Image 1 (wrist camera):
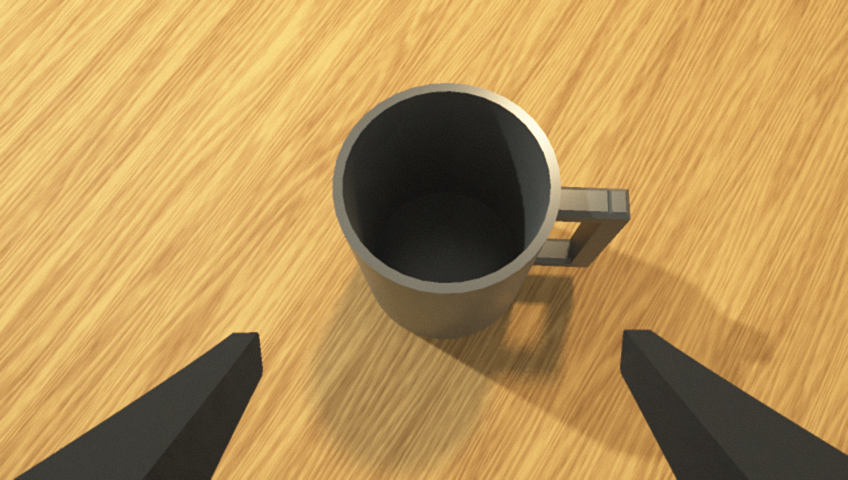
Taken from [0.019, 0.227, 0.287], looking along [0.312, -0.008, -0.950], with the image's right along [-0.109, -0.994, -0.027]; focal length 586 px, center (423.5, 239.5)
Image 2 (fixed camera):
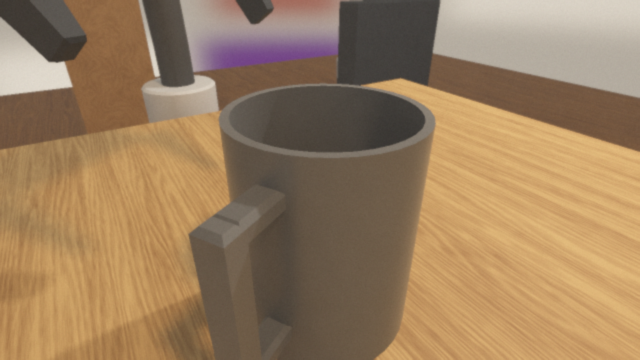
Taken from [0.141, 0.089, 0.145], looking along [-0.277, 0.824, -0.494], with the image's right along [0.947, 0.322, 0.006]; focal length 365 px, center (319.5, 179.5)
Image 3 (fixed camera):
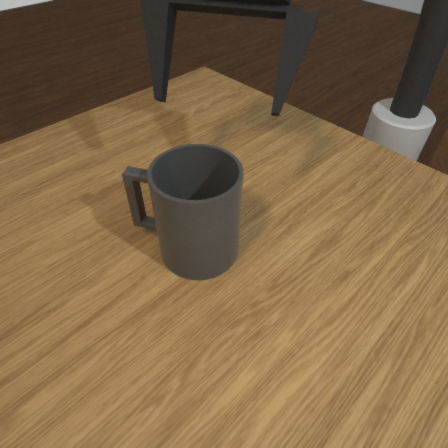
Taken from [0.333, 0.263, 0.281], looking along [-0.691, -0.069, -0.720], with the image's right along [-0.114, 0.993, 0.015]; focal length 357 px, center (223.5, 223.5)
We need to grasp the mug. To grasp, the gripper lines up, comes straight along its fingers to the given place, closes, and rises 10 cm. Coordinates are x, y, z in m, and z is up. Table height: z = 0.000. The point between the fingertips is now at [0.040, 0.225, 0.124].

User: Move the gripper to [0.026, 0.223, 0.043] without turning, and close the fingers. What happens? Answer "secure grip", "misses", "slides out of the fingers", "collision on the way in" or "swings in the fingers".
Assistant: misses
